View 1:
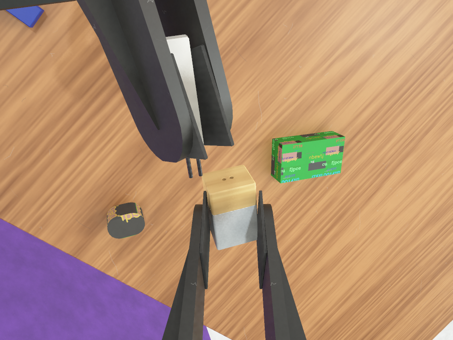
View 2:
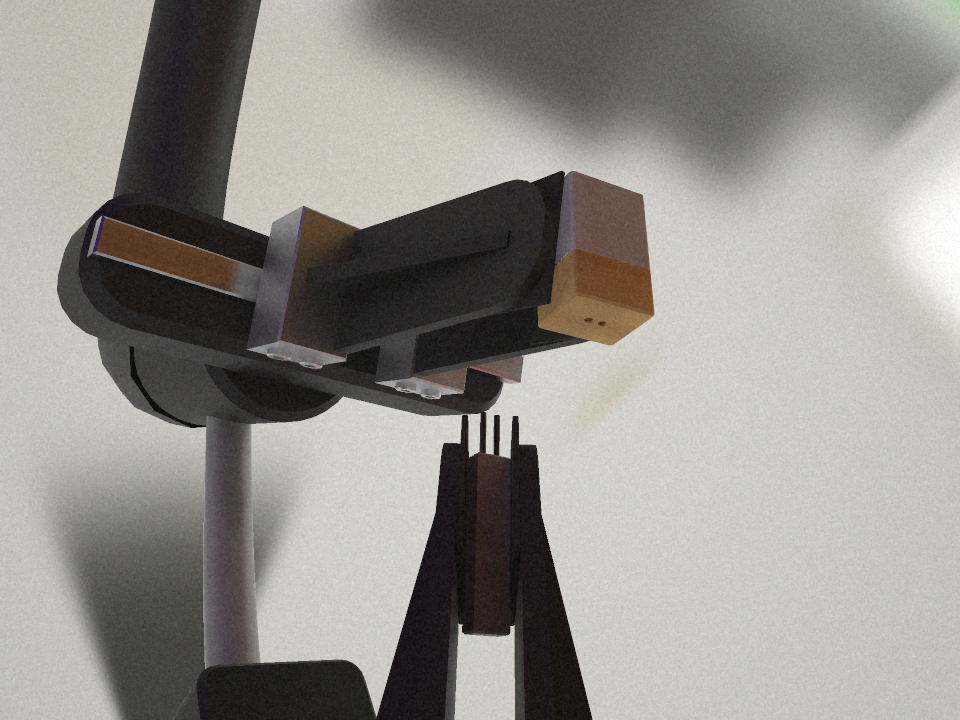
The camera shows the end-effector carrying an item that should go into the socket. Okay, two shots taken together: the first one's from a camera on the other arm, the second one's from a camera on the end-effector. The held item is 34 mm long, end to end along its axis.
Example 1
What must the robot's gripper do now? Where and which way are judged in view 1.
Turn the item 3.6 deg anticlockwise, as seen from its rear end. Shift the item 8.9 mm to the right and 16.5 mm further from the camera. Then slide it straight in.
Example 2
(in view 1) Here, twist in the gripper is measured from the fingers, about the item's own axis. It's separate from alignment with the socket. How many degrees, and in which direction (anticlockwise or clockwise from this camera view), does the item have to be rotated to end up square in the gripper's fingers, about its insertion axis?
28.8°, anticlockwise
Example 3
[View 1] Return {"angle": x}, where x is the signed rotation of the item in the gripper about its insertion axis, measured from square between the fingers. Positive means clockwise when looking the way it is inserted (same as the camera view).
{"angle": 28.8}
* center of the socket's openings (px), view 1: (227, 178)
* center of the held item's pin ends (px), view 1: (195, 176)
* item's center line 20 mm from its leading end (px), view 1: (183, 103)
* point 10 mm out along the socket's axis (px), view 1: (224, 151)
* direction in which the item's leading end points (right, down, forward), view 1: [0.09, 0.84, 0.54]
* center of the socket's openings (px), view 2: (595, 322)
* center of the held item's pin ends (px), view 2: (490, 414)
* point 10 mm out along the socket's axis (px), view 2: (598, 378)
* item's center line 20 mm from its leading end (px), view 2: (488, 536)
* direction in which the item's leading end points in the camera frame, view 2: [0.02, -0.90, 0.44]
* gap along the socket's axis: 13.1 mm
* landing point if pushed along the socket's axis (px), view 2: (491, 344)
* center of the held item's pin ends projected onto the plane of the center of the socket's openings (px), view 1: (202, 215)
